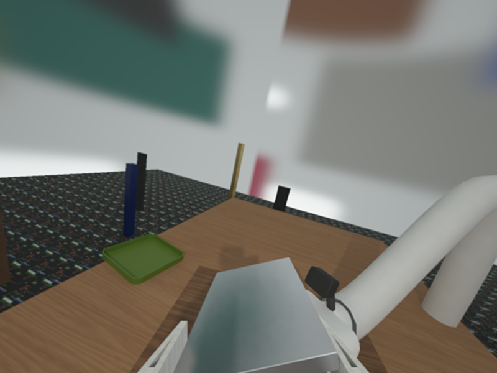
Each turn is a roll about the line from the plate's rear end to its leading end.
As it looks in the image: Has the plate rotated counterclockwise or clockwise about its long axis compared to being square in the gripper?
counterclockwise
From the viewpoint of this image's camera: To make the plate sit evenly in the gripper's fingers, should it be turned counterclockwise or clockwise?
clockwise
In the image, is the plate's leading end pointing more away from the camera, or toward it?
away
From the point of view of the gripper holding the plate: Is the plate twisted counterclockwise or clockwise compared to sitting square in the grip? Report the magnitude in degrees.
counterclockwise, 13°
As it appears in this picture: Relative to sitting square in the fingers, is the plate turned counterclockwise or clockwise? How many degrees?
counterclockwise, 13°
